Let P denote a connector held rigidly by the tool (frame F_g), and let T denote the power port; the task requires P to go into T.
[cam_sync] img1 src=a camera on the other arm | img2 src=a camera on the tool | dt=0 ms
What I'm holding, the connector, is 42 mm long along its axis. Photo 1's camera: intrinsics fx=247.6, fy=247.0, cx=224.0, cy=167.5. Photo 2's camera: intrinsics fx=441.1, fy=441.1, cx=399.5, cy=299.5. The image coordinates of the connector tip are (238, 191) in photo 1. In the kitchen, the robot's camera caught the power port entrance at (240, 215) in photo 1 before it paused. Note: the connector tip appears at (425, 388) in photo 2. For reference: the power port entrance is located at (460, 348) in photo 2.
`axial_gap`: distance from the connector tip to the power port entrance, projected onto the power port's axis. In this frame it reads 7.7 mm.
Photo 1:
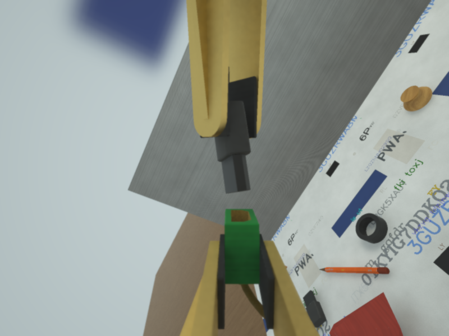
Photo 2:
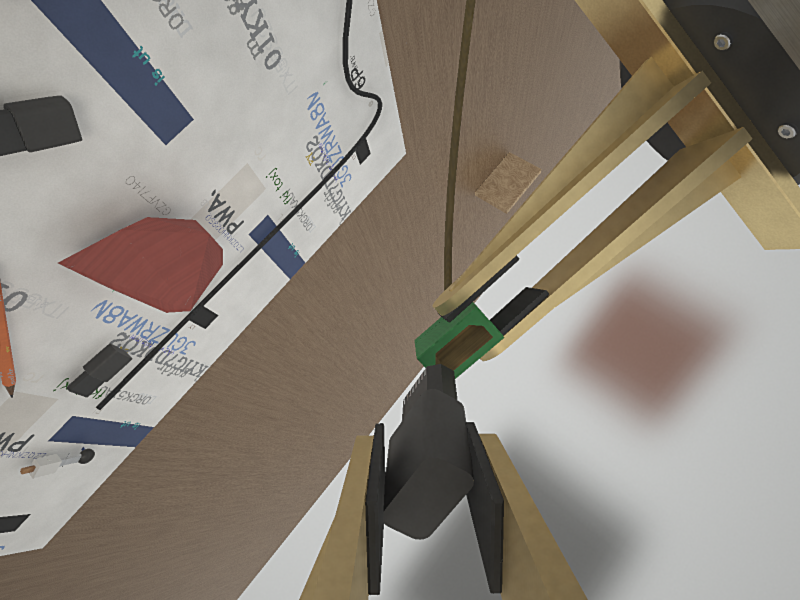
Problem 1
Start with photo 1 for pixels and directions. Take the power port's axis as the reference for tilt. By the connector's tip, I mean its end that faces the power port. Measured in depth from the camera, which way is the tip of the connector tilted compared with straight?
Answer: Toward the camera
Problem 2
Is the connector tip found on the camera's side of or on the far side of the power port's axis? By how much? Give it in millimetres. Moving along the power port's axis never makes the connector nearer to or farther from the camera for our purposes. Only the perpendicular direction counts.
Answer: Far side, 15.2 mm
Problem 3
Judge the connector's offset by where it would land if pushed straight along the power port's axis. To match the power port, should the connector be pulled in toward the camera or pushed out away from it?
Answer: Pulled in
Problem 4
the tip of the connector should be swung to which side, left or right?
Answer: left
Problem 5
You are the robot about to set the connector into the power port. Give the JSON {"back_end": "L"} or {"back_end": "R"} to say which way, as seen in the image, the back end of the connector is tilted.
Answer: {"back_end": "L"}
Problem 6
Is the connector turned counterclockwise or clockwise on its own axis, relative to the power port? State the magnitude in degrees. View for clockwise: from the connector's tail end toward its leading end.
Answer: Counterclockwise, 18 degrees
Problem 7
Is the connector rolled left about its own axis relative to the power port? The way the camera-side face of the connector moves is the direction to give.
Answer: No
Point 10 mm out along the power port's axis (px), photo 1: (240, 192)
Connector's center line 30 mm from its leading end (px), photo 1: (230, 132)
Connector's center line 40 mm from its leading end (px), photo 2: (426, 491)
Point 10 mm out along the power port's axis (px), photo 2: (465, 357)
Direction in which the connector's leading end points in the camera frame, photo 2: [0.05, -0.37, 0.93]
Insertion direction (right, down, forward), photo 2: [0.00, -0.16, 0.99]
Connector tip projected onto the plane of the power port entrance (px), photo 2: (424, 379)
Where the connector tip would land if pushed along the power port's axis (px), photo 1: (238, 207)
